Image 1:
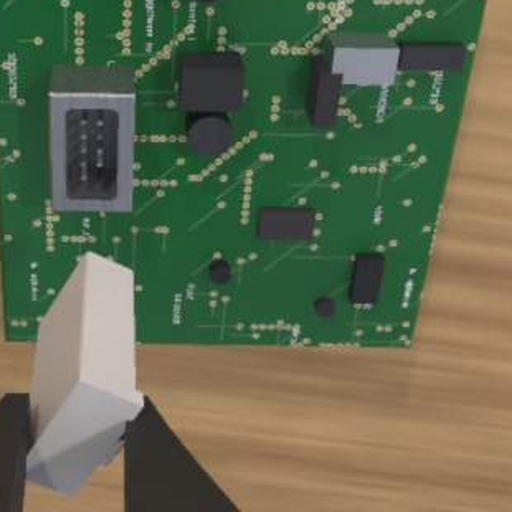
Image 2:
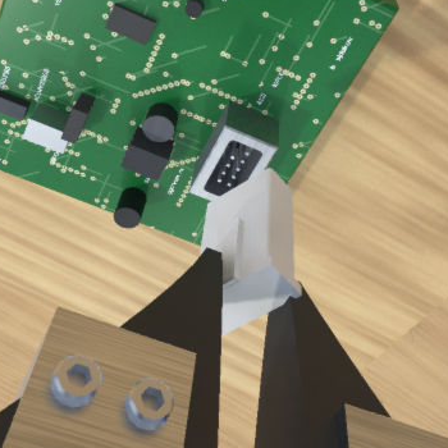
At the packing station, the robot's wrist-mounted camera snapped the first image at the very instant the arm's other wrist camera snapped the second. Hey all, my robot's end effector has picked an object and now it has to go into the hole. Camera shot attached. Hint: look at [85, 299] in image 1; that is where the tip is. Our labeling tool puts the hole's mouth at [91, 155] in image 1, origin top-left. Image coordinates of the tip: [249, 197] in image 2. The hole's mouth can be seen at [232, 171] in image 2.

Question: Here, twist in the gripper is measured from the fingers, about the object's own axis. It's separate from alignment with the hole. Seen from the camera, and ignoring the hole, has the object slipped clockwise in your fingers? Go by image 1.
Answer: Yes

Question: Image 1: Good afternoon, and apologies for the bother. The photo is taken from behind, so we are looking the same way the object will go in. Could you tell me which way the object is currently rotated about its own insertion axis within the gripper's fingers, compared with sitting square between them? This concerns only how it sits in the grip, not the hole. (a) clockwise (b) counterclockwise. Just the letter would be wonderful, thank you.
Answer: a

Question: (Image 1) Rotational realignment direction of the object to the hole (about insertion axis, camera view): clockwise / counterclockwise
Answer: counterclockwise

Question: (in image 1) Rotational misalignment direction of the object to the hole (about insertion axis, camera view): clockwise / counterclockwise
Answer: clockwise

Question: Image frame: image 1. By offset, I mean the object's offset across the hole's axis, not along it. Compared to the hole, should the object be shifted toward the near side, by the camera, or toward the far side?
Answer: Toward the near side, 11 mm.

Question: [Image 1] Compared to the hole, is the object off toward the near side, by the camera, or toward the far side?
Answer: Toward the far side, 11 mm.

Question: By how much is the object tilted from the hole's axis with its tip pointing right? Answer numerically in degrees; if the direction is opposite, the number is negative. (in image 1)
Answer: 0
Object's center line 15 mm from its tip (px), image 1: [80, 376]
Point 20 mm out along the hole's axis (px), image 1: [87, 227]
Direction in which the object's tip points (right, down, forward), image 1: [0.02, -0.46, 0.89]
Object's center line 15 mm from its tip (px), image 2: [245, 254]
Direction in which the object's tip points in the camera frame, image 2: [0.02, -0.46, 0.89]
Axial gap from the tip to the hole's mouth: 21 mm
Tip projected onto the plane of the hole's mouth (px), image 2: [255, 135]
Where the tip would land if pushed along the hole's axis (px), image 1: [89, 217]
